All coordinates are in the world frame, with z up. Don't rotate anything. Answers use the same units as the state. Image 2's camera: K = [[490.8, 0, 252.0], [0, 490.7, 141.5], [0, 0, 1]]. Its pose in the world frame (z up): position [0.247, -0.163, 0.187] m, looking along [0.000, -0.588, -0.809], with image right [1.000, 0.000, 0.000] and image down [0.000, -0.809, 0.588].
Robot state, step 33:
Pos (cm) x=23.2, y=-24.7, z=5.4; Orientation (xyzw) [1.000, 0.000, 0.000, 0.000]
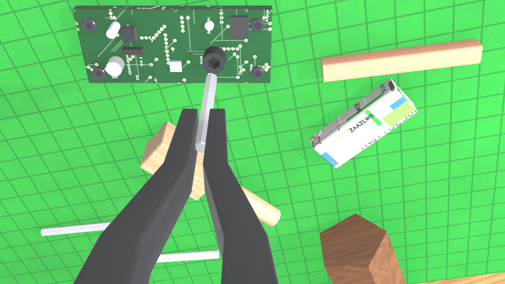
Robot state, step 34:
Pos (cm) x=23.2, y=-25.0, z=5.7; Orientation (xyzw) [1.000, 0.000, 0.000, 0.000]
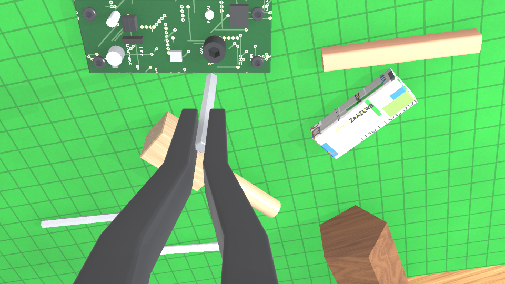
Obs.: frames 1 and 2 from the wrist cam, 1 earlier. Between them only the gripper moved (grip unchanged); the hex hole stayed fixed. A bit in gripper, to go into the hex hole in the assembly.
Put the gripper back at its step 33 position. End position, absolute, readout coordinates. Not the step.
x=23.2, y=-24.7, z=5.4

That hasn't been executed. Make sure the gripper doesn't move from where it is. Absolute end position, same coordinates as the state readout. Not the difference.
x=23.2, y=-25.0, z=5.7
